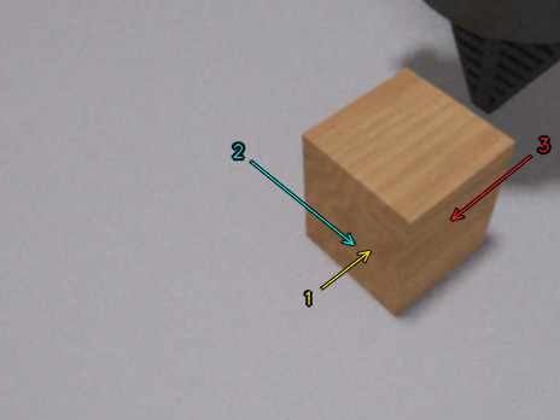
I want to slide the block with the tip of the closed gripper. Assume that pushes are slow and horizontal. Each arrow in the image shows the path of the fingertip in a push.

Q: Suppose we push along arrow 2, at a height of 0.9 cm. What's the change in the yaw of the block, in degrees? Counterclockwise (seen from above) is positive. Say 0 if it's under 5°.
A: 57
